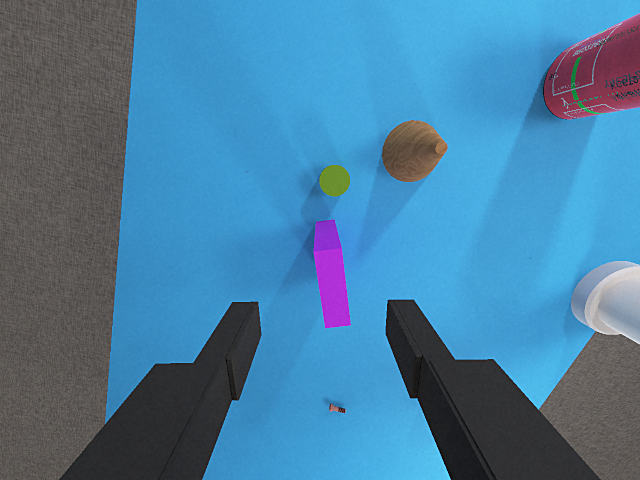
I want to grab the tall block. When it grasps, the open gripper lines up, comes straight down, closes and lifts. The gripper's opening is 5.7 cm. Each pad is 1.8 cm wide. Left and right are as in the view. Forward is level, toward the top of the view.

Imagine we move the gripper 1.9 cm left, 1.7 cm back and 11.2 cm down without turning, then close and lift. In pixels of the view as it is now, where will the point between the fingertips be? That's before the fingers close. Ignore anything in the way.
[300, 260]

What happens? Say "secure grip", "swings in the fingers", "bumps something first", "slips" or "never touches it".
bumps something first

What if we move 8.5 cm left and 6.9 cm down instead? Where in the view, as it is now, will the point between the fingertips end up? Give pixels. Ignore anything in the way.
[203, 261]

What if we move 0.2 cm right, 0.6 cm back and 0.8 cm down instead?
[327, 318]

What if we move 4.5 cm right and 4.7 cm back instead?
[410, 398]

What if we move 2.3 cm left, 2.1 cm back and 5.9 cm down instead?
[289, 294]

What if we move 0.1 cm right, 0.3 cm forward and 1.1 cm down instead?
[324, 298]

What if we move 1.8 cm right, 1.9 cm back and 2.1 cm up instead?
[369, 391]

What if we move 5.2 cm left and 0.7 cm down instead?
[214, 308]

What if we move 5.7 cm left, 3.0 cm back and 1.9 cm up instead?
[186, 406]
